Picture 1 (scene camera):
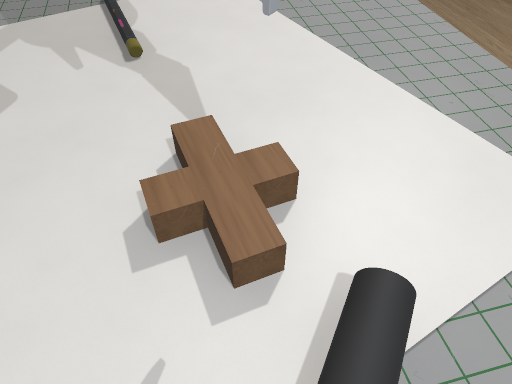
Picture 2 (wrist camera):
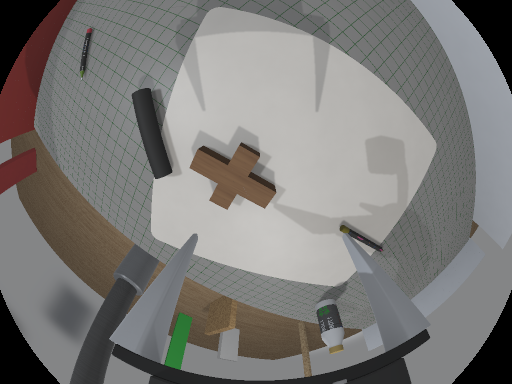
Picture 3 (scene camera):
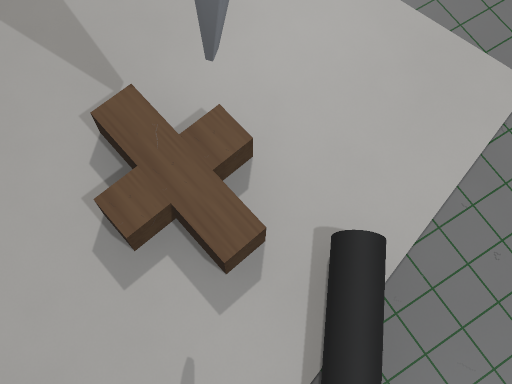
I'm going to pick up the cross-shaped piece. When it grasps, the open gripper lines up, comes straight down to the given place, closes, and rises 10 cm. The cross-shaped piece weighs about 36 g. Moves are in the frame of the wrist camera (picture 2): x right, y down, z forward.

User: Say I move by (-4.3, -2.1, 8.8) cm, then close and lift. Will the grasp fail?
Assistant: Yes
